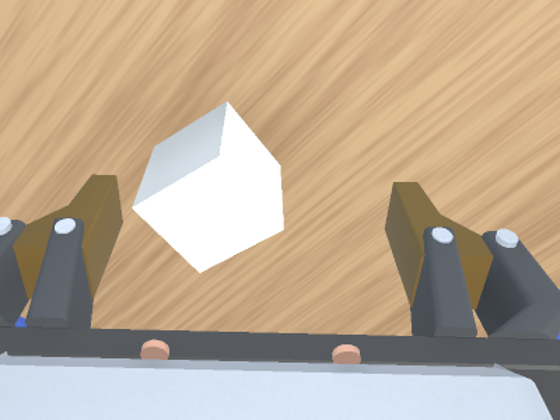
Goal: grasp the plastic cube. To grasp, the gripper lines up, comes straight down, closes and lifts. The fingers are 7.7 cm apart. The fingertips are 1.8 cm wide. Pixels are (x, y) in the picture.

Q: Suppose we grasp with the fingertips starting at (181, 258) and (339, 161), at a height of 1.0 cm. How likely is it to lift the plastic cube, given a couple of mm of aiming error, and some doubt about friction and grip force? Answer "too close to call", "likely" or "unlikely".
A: too close to call
